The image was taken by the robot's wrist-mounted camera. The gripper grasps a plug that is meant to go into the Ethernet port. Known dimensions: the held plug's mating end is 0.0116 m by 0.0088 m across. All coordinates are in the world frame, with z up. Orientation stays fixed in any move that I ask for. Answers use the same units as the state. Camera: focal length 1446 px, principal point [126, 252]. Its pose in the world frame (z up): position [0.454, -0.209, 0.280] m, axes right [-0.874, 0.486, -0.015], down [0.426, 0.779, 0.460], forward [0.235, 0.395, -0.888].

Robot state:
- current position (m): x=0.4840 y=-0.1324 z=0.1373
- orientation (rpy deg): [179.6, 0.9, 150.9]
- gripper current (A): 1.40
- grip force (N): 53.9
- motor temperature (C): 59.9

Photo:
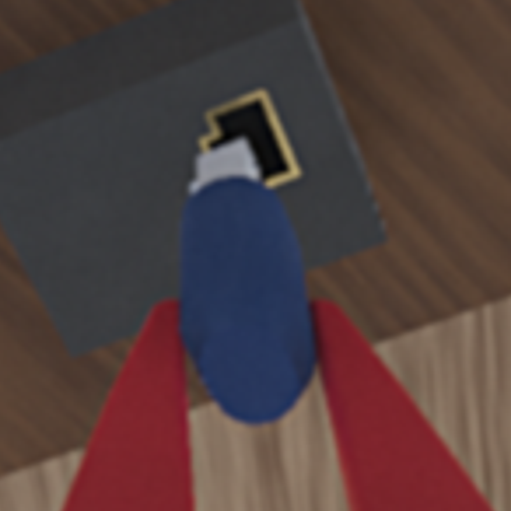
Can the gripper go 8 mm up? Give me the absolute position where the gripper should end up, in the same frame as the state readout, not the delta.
x=0.4840 y=-0.1324 z=0.1453
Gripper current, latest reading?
1.40 A
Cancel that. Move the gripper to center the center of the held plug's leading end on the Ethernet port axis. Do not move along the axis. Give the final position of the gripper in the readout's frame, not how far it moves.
x=0.4813 y=-0.1316 z=0.1373
